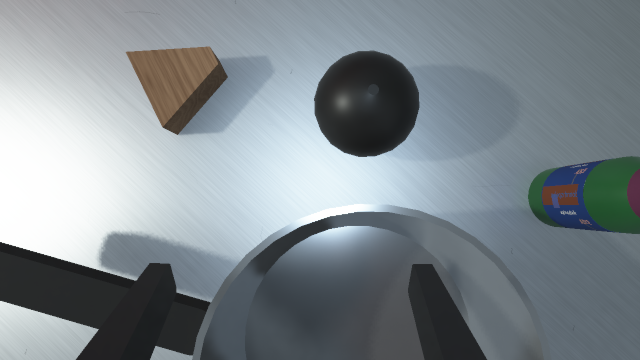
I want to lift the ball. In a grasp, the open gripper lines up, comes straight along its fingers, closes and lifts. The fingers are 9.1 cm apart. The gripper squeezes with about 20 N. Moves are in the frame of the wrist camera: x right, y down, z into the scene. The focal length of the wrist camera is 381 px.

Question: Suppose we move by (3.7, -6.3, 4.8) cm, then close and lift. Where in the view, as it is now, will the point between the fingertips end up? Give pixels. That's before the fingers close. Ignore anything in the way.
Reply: (371, 129)

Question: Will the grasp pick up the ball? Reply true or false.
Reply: false
